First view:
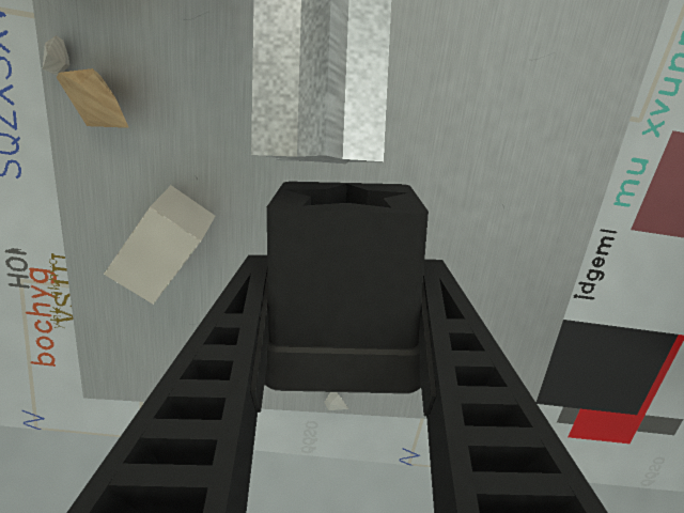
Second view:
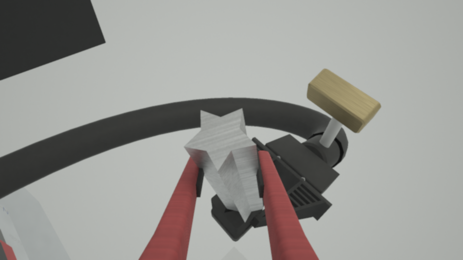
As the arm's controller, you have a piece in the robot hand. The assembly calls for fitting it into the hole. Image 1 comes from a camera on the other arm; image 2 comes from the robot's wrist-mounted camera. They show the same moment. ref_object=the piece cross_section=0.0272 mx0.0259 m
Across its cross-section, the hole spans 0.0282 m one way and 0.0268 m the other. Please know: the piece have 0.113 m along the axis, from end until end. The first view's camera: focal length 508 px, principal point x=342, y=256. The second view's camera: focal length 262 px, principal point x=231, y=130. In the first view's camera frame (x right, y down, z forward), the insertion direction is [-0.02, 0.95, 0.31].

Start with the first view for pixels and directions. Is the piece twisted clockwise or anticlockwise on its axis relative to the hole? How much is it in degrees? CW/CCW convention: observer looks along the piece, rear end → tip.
Clockwise, 27 degrees
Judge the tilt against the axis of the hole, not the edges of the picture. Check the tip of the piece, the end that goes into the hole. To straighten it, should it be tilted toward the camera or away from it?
Away from it
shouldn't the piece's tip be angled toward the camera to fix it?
no
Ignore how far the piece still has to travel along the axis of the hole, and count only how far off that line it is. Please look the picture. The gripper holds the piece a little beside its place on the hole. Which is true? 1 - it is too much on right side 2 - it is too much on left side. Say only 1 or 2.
2
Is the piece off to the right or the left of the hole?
It's off to the left.
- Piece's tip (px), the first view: x=316, y=159
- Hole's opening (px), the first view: x=347, y=195
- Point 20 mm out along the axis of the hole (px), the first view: x=349, y=99
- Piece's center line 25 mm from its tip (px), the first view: x=320, y=36
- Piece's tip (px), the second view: x=245, y=202
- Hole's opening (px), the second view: x=238, y=200
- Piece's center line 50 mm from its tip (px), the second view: x=237, y=183
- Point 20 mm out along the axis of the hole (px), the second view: x=239, y=190
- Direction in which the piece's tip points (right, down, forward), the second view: [0.13, 0.47, 0.87]
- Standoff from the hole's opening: 7.6 mm
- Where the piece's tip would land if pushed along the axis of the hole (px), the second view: x=244, y=206
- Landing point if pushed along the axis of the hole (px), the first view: x=316, y=194
